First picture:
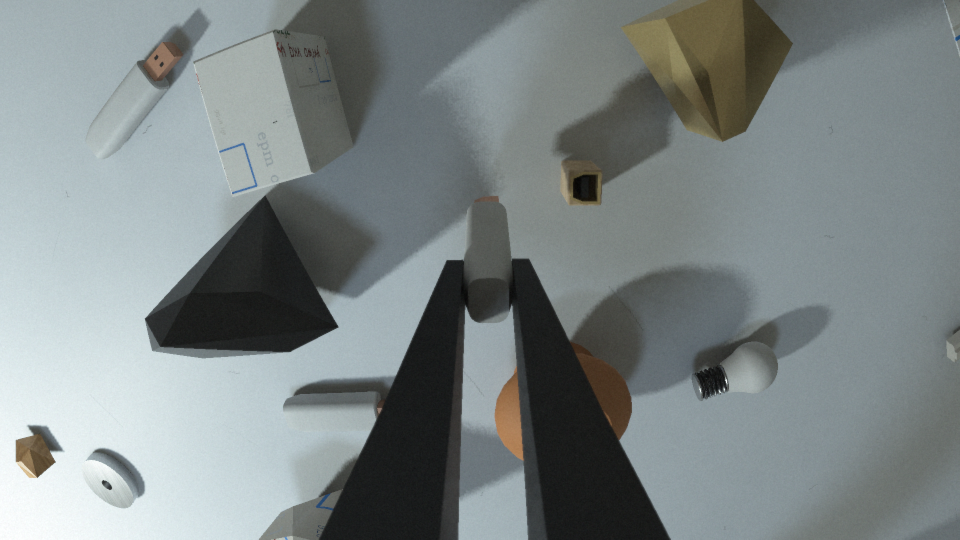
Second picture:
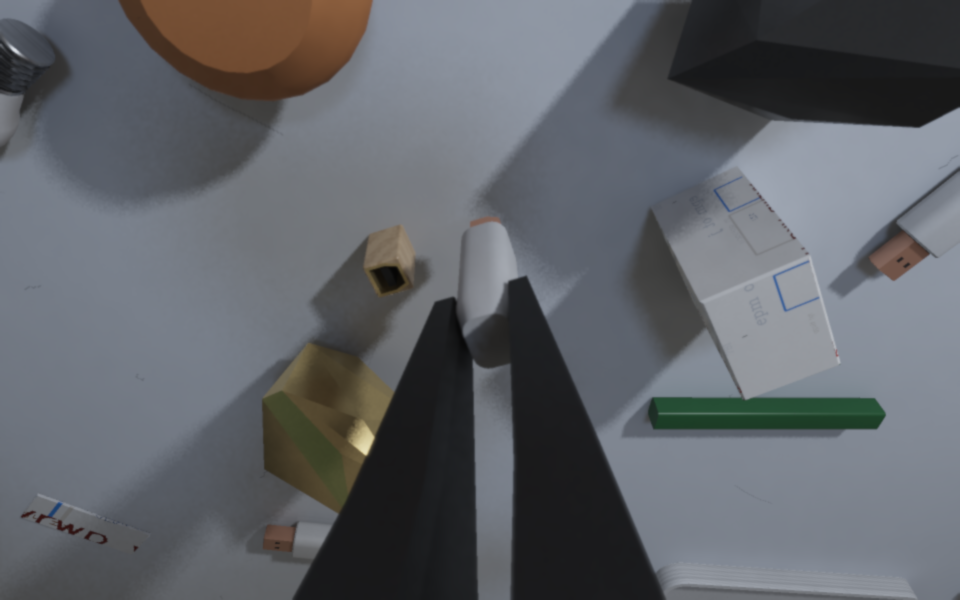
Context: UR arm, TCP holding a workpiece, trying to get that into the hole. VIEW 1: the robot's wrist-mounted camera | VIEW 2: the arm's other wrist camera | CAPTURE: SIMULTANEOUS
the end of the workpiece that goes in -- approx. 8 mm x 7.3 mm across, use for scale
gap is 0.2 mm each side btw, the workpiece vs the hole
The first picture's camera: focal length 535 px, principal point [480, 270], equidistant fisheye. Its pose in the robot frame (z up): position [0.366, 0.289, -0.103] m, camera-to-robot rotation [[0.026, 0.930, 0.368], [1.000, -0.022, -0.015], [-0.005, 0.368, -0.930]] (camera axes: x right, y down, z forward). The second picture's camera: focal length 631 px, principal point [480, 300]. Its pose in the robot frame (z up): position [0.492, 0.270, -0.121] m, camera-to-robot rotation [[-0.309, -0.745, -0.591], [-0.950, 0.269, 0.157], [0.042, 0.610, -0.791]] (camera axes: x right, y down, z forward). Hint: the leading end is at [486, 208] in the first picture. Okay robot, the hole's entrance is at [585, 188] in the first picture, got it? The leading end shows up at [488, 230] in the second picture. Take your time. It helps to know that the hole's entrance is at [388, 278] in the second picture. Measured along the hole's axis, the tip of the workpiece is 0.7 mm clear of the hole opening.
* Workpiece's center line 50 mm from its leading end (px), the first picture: [488, 297]
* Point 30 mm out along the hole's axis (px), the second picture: [378, 353]
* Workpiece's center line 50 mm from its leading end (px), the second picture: [491, 337]
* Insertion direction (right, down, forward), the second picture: [-0.04, -0.61, 0.79]
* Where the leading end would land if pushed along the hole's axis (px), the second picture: [488, 229]
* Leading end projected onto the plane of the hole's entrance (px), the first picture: [486, 207]
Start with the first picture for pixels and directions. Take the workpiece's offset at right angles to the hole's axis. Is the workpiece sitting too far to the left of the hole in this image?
Yes
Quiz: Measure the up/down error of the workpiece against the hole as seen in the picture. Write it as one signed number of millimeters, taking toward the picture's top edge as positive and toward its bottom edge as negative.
-6.5 mm
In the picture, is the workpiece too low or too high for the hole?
It's too low in the picture.
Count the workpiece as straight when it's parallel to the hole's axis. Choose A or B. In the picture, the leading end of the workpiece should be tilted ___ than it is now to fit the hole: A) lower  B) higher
A
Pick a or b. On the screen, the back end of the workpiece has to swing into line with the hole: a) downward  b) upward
b
